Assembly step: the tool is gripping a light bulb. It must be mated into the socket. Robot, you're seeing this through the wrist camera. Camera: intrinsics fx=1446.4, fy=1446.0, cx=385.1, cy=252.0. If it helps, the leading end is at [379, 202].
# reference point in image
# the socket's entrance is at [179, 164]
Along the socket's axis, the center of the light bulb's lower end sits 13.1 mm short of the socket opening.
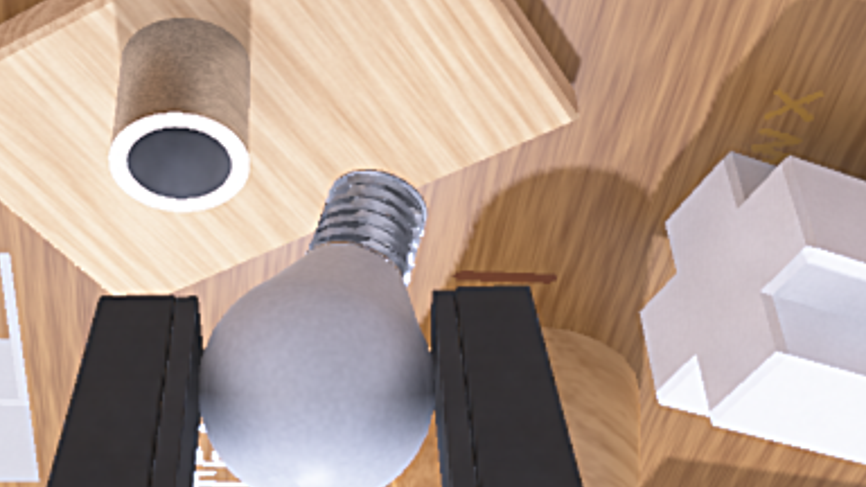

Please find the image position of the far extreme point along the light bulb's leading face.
[376, 234]

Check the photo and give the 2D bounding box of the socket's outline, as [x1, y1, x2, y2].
[125, 125, 232, 200]

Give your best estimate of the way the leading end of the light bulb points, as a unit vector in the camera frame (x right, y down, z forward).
[0.24, -0.74, 0.63]

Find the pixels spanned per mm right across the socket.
8.1

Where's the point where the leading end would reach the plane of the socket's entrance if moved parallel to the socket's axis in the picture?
[374, 123]

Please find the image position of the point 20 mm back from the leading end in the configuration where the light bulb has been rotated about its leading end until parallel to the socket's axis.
[387, 340]

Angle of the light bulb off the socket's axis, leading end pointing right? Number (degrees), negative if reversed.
16.2

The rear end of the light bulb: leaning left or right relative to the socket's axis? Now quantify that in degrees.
left, 16.2°

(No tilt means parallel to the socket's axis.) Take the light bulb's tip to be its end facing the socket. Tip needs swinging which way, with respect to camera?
Away from the camera.

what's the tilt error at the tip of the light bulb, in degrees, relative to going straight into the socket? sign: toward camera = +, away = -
+1.6°

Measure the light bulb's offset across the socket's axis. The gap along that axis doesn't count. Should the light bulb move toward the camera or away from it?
away

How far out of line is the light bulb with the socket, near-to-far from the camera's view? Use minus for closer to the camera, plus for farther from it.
-7.4 mm

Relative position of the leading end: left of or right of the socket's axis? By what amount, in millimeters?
right, 23.8 mm

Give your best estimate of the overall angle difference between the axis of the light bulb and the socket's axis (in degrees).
16.3°
